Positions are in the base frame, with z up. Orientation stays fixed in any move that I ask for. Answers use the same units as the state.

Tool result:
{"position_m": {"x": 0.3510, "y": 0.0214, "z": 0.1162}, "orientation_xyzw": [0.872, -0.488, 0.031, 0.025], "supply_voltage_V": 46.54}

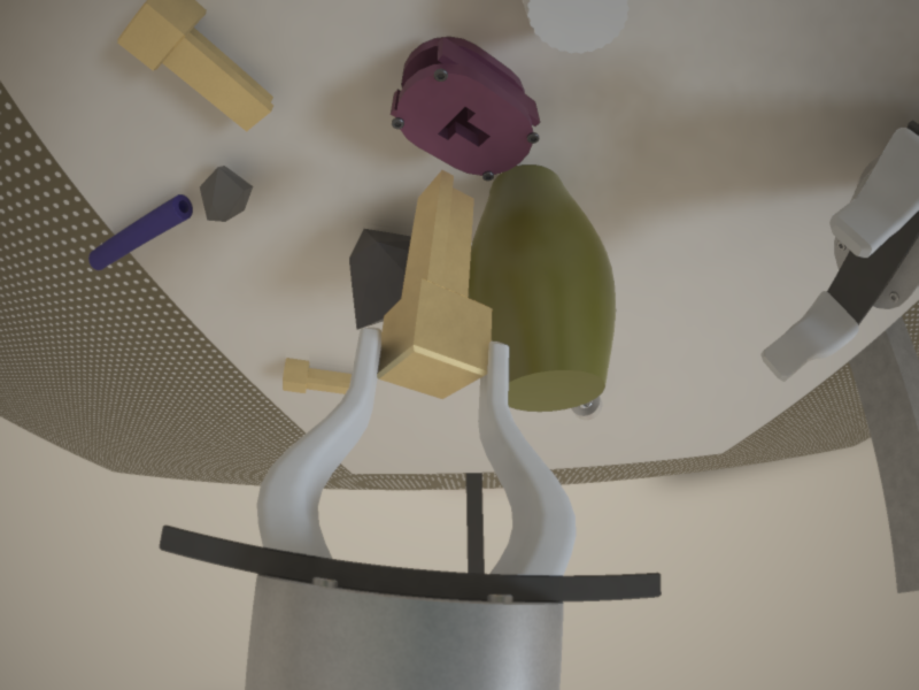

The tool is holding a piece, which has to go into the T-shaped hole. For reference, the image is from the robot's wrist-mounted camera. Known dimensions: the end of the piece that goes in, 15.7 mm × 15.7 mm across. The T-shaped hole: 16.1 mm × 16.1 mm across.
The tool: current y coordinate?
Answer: 0.0214 m
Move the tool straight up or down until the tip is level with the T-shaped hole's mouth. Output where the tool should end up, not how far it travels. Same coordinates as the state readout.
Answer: {"x": 0.3510, "y": 0.0214, "z": 0.0889}
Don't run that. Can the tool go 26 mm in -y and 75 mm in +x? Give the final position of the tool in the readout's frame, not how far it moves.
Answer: {"x": 0.4260, "y": -0.0046, "z": 0.1162}
